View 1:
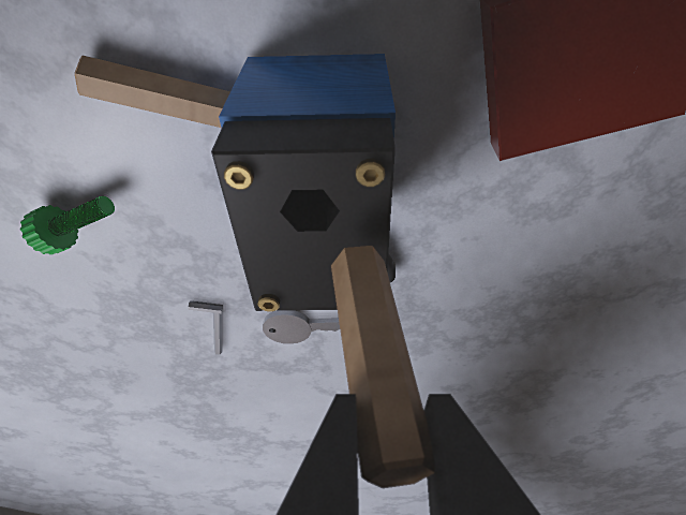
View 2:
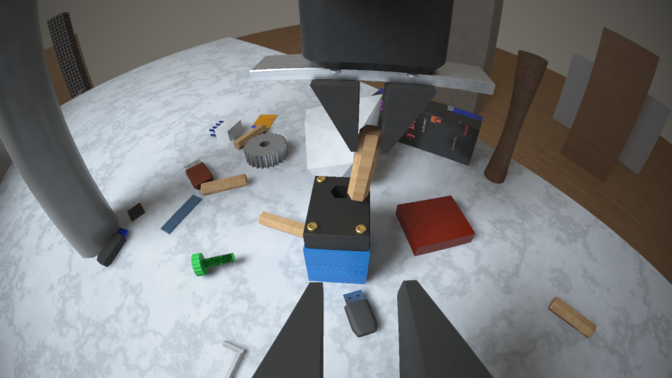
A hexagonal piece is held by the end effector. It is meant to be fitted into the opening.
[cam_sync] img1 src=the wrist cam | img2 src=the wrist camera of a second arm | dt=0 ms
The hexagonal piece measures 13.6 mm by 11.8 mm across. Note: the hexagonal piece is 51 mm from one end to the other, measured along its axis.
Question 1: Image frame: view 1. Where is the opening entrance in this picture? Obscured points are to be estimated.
(309, 211)

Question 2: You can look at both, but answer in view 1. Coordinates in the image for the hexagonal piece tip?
(357, 260)

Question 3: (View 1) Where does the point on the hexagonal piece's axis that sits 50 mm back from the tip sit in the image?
(399, 468)

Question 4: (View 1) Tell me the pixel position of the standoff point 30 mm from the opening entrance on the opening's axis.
(300, 304)

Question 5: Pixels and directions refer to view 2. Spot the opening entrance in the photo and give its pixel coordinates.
(340, 191)

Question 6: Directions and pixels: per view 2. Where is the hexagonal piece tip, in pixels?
(357, 195)

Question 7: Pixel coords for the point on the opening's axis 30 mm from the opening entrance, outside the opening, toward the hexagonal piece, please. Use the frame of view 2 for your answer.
(340, 157)

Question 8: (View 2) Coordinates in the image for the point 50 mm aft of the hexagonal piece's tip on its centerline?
(371, 132)

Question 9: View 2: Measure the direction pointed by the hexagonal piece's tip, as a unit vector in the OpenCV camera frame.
[-0.10, 0.69, 0.71]

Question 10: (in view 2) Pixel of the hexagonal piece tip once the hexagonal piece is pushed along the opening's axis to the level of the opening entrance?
(357, 202)

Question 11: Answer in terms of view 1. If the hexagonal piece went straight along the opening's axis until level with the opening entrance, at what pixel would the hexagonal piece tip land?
(356, 241)

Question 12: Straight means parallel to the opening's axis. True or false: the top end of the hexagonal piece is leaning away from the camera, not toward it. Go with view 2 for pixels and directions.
False

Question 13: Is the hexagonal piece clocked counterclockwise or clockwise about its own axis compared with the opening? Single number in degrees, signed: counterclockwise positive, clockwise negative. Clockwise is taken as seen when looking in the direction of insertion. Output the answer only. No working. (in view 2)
-1

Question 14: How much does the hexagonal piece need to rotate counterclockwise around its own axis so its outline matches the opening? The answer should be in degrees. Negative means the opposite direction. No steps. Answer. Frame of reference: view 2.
1

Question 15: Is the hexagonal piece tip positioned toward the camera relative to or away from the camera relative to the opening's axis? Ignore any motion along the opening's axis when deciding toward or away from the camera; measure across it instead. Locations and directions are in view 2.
toward

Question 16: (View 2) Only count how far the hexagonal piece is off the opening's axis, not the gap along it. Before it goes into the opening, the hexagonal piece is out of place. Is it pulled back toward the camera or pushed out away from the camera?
Pulled back

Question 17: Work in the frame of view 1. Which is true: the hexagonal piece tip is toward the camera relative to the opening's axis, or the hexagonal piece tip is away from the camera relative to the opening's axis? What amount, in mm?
away, 10 mm
